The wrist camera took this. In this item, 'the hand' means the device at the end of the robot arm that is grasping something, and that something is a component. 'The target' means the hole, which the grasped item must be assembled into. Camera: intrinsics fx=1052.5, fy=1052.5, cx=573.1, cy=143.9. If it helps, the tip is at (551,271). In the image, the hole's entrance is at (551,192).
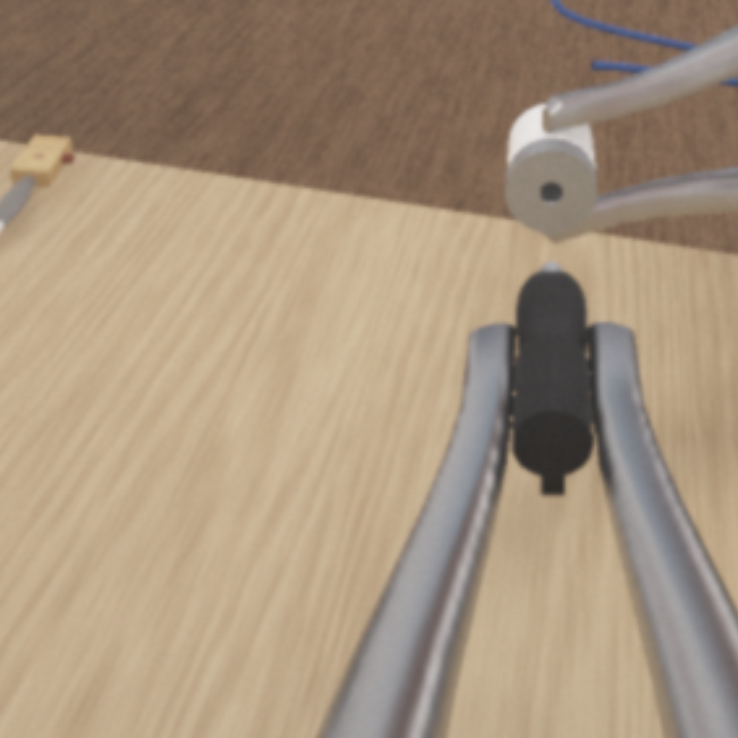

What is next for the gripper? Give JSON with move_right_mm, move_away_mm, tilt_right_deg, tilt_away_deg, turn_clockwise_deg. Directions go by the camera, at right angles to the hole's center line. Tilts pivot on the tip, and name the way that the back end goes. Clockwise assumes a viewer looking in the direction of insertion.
{"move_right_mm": 0.1, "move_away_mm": -0.2, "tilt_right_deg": 0, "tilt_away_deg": 0, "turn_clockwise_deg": 0}
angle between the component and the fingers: 0°
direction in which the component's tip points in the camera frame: [-0.02, -0.39, 0.92]
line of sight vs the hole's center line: 26°
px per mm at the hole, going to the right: 5.5
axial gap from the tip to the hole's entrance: 27.9 mm
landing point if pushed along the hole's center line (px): (550,193)
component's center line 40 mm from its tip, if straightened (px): (552,436)
